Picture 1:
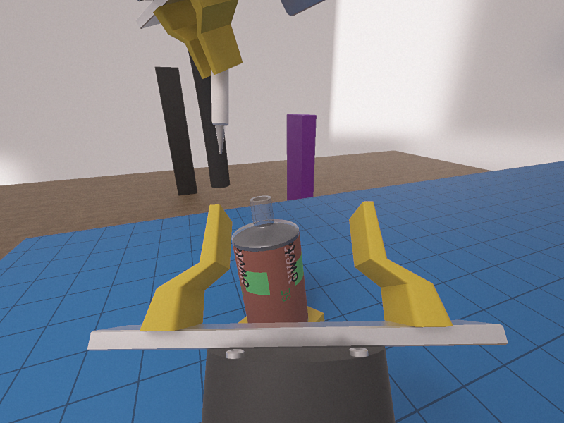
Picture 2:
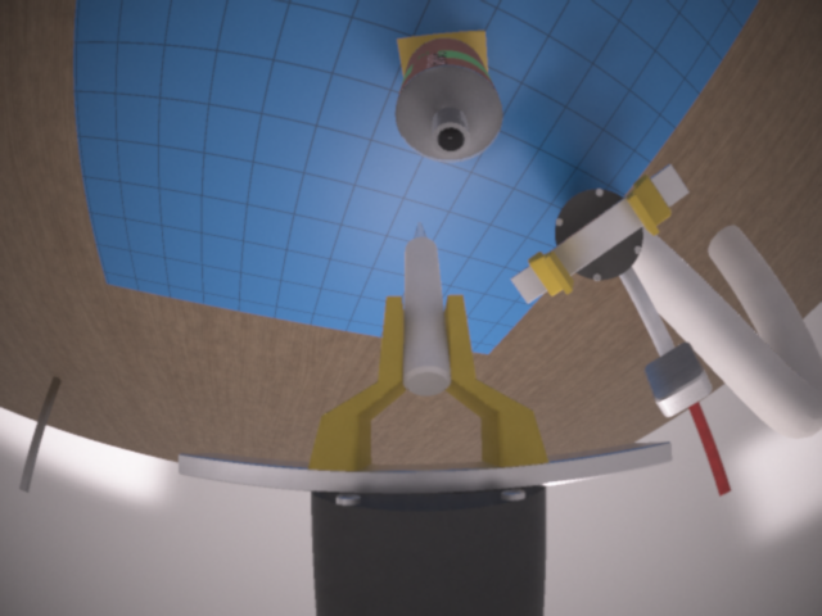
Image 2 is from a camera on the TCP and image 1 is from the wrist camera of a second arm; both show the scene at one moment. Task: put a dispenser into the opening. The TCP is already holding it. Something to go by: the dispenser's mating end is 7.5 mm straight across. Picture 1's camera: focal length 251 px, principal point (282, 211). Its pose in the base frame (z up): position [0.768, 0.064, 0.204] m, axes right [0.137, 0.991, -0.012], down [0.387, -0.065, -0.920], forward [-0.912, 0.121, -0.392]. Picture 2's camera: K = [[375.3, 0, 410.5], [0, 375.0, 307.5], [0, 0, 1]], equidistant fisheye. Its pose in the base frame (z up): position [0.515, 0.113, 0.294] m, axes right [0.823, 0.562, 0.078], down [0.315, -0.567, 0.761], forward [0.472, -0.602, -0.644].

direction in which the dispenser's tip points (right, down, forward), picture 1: [-0.05, 0.97, 0.25]
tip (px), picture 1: (220, 153)
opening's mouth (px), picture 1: (260, 198)
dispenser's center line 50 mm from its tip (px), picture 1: (220, 78)
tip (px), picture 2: (419, 223)
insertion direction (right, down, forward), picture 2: [0.06, -0.77, 0.63]
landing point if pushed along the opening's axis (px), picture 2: (422, 175)
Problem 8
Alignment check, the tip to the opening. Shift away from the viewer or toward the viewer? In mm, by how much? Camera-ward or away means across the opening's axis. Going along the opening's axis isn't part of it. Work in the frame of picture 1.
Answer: away, 0.1 mm
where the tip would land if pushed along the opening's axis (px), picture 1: (230, 203)
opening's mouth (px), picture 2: (450, 139)
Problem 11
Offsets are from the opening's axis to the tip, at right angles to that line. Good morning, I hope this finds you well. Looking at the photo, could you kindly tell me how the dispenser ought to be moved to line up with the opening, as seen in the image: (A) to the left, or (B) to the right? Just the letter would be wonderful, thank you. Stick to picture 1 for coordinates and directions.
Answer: B
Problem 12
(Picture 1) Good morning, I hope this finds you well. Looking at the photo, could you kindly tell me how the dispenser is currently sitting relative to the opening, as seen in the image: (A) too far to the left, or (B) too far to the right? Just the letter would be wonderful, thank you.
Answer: A
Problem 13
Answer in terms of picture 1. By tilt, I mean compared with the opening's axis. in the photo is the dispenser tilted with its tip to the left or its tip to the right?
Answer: left
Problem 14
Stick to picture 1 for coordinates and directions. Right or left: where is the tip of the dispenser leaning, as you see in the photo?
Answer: left
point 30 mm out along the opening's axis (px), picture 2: (453, 171)
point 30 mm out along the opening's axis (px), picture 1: (254, 160)
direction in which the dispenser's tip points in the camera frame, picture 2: [0.00, -0.66, 0.75]
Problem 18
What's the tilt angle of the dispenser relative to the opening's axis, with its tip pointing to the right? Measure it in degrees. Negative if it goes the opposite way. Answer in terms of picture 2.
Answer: -4
